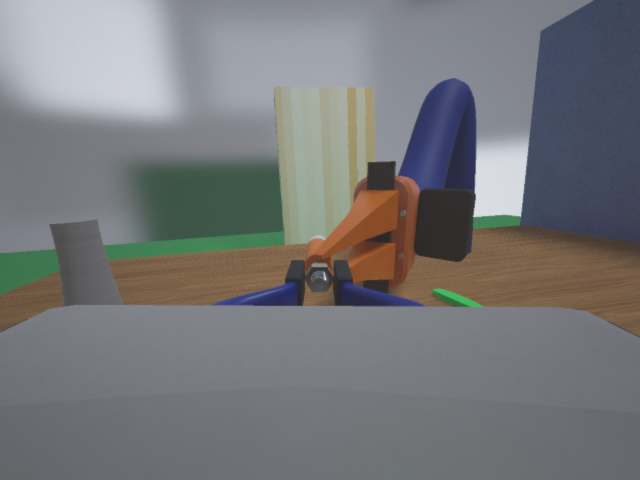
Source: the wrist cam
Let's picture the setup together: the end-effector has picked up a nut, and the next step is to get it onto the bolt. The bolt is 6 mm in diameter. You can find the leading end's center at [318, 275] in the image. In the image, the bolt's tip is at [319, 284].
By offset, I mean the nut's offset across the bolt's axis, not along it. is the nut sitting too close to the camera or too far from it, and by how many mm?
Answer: too close to the camera, 4.0 mm
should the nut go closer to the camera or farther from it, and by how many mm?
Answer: farther from the camera, 4.0 mm
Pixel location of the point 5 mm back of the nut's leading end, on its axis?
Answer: [319, 279]
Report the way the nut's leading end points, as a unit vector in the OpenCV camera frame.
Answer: [-0.05, -0.15, 0.99]
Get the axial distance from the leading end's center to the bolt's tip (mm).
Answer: 1.2 mm
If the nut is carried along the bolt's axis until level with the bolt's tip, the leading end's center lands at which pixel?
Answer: [318, 274]
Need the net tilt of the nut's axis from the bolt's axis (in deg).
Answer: 3°
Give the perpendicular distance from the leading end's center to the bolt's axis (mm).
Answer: 4.0 mm
